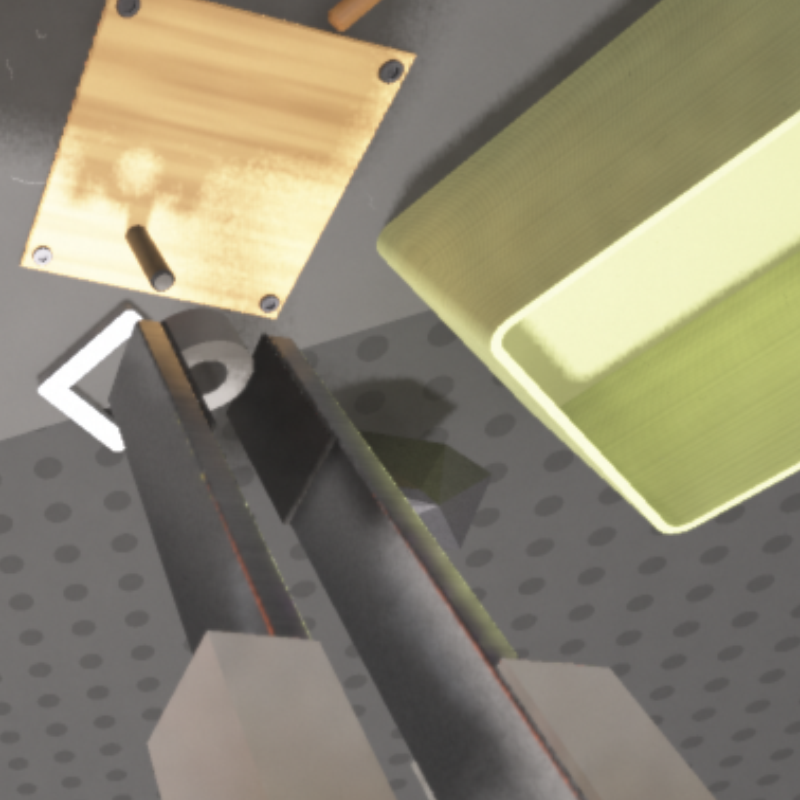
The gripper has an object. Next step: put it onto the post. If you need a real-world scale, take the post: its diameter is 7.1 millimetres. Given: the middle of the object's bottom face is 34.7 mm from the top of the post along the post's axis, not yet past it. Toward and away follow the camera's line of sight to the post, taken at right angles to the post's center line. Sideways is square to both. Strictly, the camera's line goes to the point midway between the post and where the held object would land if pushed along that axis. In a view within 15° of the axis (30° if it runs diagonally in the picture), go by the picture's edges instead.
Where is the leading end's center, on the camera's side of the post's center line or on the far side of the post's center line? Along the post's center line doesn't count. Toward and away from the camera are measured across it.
camera's side
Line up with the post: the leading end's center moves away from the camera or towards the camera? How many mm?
away, 2.2 mm
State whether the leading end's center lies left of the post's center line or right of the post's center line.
left
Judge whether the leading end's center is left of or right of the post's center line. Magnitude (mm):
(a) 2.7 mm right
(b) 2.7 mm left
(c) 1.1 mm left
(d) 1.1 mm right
b
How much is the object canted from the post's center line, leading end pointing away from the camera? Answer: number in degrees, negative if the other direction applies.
-10
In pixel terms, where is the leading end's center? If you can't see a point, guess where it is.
(186, 344)
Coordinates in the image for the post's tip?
(163, 282)
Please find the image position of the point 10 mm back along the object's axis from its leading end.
(200, 372)
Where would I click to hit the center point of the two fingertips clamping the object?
(196, 368)
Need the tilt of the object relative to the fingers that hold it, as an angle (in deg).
9°
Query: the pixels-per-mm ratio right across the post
3.8
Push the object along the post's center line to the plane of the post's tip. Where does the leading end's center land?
(151, 281)
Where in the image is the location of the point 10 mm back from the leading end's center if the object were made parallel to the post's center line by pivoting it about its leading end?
(198, 366)
